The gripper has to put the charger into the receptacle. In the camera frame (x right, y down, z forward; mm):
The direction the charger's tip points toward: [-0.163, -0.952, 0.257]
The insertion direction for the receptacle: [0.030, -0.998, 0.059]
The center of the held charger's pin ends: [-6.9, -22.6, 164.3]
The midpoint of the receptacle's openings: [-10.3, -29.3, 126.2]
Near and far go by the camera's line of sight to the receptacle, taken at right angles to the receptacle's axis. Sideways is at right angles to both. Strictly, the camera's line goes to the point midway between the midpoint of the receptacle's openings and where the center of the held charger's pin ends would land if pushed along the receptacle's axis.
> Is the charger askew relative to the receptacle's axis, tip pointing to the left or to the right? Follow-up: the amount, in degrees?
left, 10.2°
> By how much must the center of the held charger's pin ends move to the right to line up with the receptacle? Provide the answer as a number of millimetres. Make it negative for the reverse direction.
-6.1
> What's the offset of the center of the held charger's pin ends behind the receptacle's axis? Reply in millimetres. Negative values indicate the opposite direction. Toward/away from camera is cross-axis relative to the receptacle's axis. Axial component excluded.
38.1
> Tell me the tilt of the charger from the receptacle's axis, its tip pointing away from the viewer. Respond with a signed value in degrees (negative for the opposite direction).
12.5
